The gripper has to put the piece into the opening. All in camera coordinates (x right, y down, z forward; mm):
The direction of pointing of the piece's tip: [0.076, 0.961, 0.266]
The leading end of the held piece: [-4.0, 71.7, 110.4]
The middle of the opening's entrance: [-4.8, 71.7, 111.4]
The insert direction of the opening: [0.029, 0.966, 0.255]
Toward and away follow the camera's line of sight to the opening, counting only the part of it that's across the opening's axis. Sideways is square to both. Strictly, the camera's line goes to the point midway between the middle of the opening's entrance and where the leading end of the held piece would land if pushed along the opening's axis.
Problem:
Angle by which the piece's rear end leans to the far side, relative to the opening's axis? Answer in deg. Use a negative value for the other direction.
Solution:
0
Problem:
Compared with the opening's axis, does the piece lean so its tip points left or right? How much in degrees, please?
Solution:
3° right
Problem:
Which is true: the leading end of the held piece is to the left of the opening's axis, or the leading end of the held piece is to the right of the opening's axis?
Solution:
Right
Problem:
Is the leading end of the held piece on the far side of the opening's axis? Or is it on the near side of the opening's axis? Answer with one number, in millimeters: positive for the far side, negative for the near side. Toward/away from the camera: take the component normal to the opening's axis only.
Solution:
-1.1
